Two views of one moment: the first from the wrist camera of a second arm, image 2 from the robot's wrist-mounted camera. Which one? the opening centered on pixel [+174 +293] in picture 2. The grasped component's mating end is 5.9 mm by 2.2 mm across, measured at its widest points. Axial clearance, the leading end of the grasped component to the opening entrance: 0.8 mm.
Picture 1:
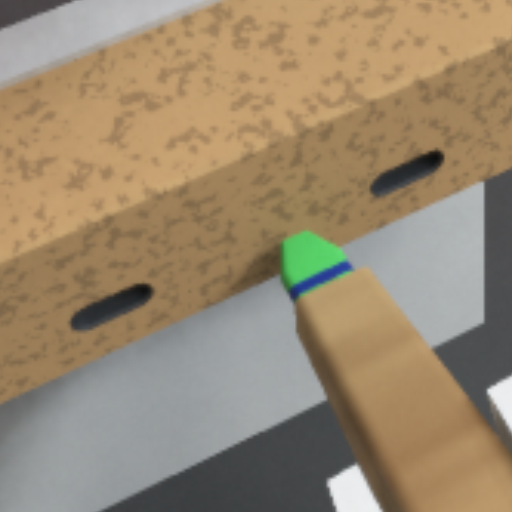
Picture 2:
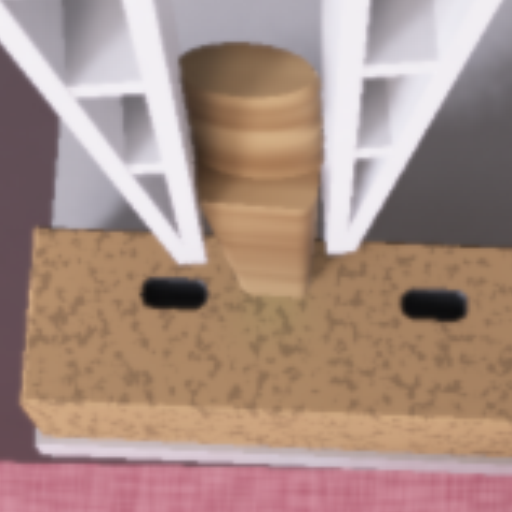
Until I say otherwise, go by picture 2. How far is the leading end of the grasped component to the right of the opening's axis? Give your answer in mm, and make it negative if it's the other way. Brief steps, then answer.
Tip at (281, 288), opening at (174, 293)
Gap along the axis ≈ 0.8 mm
Pushed straight in, it lands at (281, 291)
Its miss has a component of 106.6 px to the right
Scale that way ≈ 9.28 px/mm
Offset = 106.6 / 9.28 = 11.5 mm
Answer: 11.5
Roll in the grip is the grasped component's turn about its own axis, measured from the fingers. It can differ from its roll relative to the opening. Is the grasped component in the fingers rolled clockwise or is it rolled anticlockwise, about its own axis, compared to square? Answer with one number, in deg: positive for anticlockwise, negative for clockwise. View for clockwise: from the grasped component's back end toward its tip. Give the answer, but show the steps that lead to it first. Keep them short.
Across its tip, its midline runs from (269, 287) to (294, 289)
Square in the fingers, that would run from (269, 289) to (294, 287)
So it's rolled about 10° clockwise
Answer: -10
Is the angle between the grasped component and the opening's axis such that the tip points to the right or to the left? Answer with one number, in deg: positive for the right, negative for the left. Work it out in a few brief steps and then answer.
Tip at (281, 288)
50 mm back along its center line: (245, 75)
If it were straight, that would be at (271, 86)
The difference has a component of 23.9 px to the left
At about 12.84 px/mm, that's 23.9 / 12.84 = 1.9 mm
Its back end leans asin(1.9 / 50) = 2° that way, so its tip points to the right
Answer: 2
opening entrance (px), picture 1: (407, 173)
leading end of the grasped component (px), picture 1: (294, 238)
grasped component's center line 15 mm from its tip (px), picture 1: (377, 375)
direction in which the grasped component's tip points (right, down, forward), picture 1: [-0.50, -0.65, 0.58]
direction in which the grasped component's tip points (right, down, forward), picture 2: [0.05, 0.20, 0.98]
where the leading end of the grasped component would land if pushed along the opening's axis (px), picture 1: (290, 231)
